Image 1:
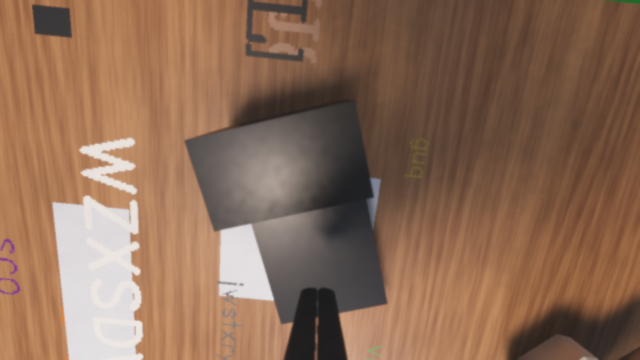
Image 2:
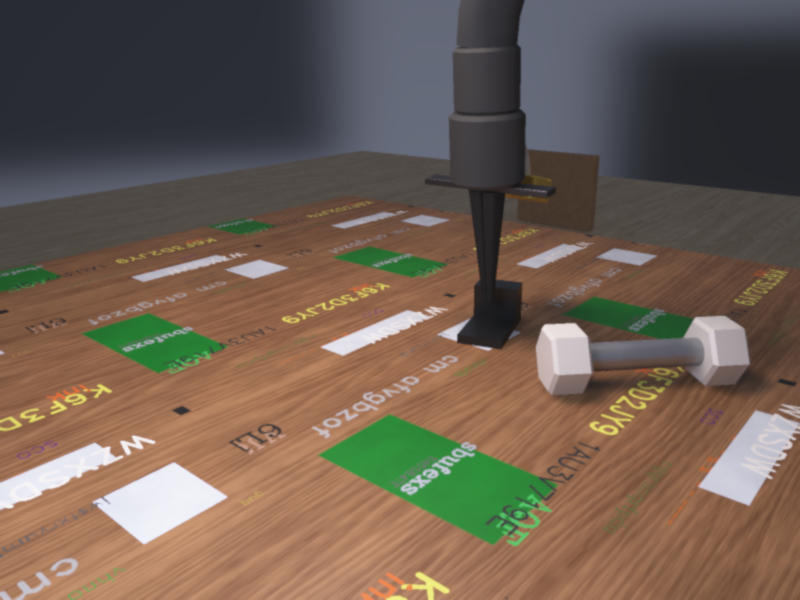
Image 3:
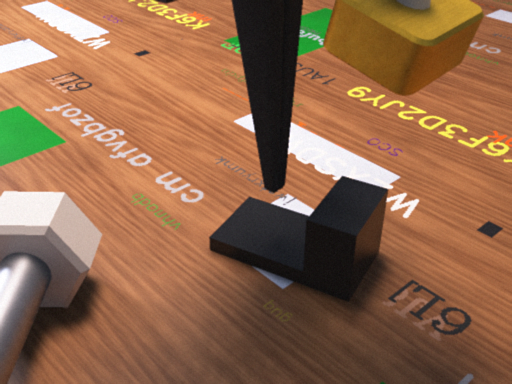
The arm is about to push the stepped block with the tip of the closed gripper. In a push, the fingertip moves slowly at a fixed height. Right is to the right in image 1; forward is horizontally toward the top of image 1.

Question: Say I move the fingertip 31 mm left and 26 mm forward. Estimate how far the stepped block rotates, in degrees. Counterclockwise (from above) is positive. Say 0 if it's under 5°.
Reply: -11

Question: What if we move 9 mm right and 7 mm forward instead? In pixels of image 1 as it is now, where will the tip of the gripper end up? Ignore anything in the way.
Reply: (347, 275)

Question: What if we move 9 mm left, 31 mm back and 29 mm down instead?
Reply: (297, 321)
